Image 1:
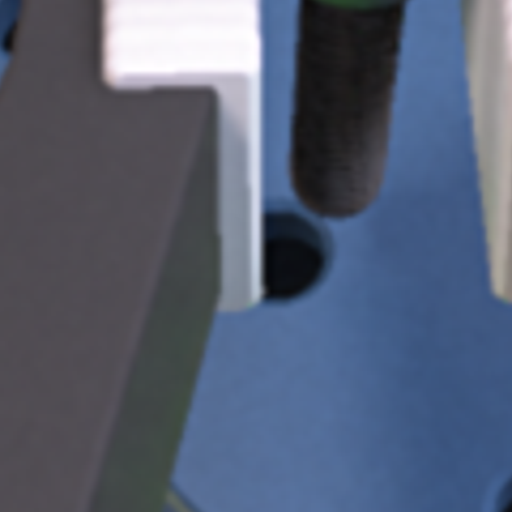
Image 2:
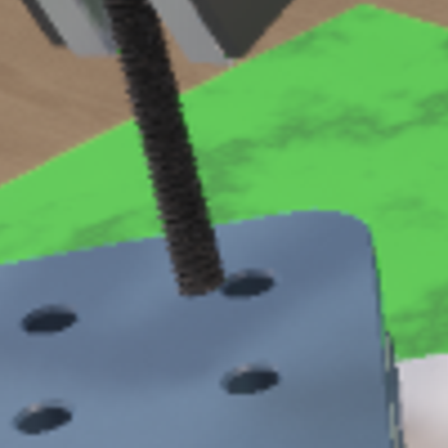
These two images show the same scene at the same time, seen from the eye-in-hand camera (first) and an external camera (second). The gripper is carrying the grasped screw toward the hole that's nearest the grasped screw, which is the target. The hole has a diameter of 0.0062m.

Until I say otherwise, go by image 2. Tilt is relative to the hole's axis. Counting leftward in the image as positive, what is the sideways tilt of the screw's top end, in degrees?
2.5°
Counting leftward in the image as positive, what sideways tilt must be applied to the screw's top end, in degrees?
-2.5°
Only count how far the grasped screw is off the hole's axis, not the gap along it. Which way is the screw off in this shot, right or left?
It's off to the left.
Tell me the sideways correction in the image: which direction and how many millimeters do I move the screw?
Right, 3.5 mm
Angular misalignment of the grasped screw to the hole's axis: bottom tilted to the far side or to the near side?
near side
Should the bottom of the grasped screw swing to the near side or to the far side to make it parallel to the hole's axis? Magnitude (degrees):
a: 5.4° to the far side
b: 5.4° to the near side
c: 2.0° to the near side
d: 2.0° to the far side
a
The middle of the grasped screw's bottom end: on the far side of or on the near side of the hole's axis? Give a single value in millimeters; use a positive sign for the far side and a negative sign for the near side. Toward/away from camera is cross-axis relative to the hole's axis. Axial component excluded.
+3.1
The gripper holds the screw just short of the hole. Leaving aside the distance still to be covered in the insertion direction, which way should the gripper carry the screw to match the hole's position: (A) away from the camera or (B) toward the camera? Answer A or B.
B
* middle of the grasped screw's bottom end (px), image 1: [335, 175]
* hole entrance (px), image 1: [276, 251]
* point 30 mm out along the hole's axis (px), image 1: [232, 62]
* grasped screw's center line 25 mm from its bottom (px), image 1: [350, 15]
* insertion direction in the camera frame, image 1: [0.08, 0.49, 0.87]
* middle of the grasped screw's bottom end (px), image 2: [202, 286]
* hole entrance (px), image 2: [252, 378]
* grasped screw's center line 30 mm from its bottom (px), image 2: [141, 45]
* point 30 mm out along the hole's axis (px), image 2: [205, 146]
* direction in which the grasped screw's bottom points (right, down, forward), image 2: [0.18, 0.94, 0.28]
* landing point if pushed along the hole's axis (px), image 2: [220, 372]
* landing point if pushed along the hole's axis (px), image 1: [347, 241]
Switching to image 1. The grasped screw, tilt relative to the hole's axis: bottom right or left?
left
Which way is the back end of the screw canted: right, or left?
It's canted right.
